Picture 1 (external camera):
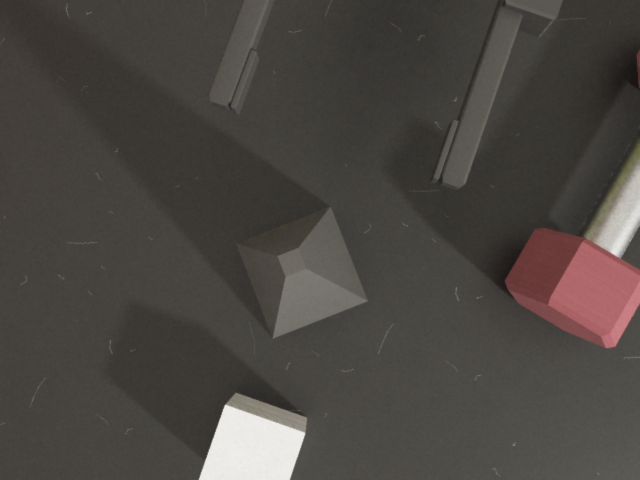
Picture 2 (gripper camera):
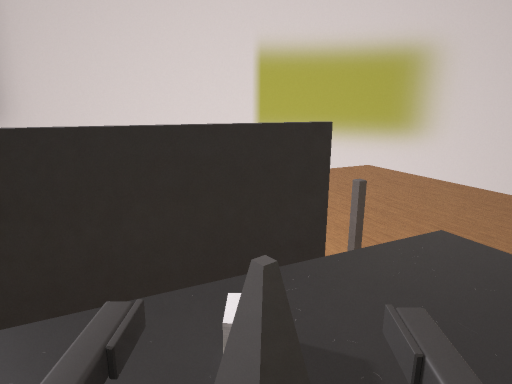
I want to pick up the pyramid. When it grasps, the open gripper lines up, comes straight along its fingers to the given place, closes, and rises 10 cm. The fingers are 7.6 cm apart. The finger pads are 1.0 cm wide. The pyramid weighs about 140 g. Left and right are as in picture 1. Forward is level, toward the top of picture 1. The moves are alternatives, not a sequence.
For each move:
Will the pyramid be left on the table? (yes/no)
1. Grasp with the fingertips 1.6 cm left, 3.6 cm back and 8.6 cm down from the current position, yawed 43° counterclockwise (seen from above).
no
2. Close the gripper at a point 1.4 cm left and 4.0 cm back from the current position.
yes
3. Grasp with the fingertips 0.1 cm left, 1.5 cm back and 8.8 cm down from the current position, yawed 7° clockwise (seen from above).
yes
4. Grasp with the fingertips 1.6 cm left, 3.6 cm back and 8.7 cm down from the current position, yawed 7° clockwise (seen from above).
yes
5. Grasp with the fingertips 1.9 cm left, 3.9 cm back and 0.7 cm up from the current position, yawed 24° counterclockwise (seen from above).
yes
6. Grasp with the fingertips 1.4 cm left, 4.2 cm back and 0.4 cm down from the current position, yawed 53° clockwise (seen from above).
no
